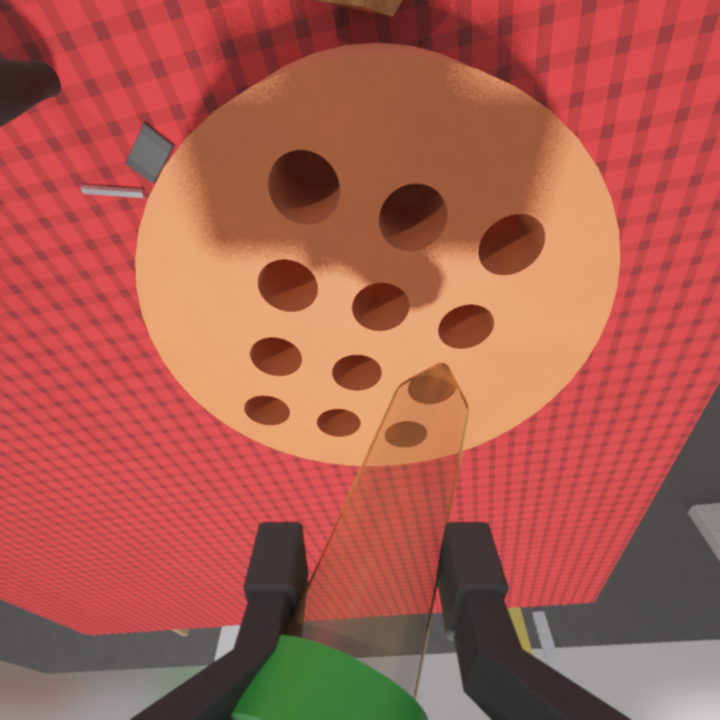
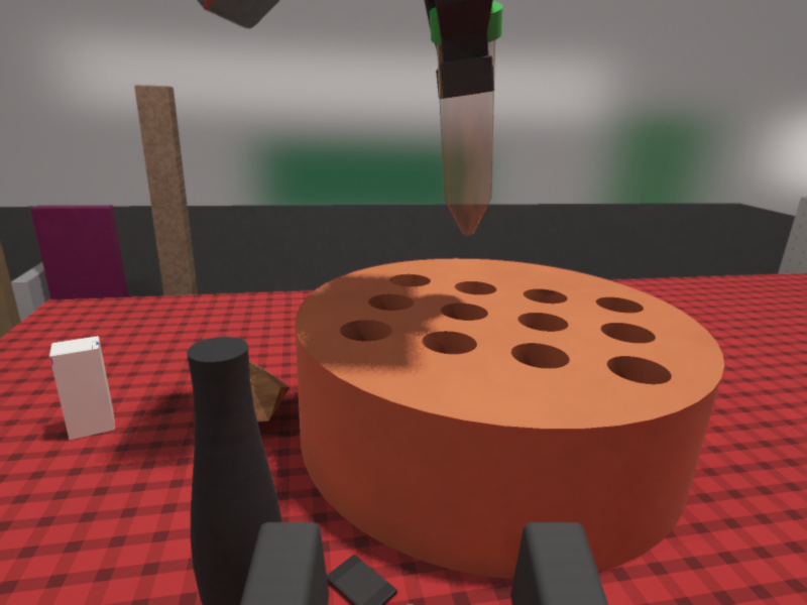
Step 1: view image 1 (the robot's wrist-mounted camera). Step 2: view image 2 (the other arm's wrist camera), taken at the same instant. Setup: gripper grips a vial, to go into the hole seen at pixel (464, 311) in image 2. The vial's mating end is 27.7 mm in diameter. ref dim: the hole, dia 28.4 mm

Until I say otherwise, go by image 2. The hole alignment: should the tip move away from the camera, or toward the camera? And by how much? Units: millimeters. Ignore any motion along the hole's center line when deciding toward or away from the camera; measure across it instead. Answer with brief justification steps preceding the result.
Image 2: tip at (468, 232), hole at (464, 311)
Image 1: tip at (441, 369), hole at (380, 308)
Let g be the gap along the axis, d the offset away from image 2's camera, and s the offset to the right in image 2
s ≈ -1.3 mm
In image 2 it looks 48.2 mm out along the axis: 0.93 g + 0.36 d = 48.2
In image 1 it looks 23.2 mm across the axis (right is positive): 0.98 d - 0.21 s = 23.2
Solving: g = 42.8 mm, d = 23.4 mm
Final answer: Toward, 23.4 mm

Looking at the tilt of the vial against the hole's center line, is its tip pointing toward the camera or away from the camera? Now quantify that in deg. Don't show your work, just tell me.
Away, 21 deg

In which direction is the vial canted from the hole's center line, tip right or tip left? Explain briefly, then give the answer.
Tip at (468, 232)
50 mm back along its center line: (467, 154)
If it were straight, that would be at (474, 146)
The difference has a component of 6.5 px left
At about 1.8 px/mm, that's 6.5 / 1.8 = 3.6 mm
Its tail end leans asin(3.6 / 50) = 4° that way, so its tip points right
Final answer: Right

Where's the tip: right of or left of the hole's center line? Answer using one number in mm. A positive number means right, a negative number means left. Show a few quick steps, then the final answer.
Tip at (468, 232), hole at (464, 311)
Gap along the axis ≈ 42.5 mm
Pushed straight in, it lands at (463, 297)
Its miss has a component of 2.1 px left
Scale that way ≈ 1.64 px/mm
Offset = 2.1 / 1.64 = 1.3 mm
Final answer: -1.3
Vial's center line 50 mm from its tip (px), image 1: (413, 458)
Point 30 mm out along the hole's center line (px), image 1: (383, 347)
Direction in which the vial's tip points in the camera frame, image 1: [0.34, -0.53, 0.78]
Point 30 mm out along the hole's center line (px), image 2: (468, 262)
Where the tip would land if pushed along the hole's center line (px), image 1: (428, 310)

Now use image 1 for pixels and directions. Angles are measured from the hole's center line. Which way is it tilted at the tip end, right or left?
right

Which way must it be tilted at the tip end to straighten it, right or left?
left

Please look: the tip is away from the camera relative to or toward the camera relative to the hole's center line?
Away
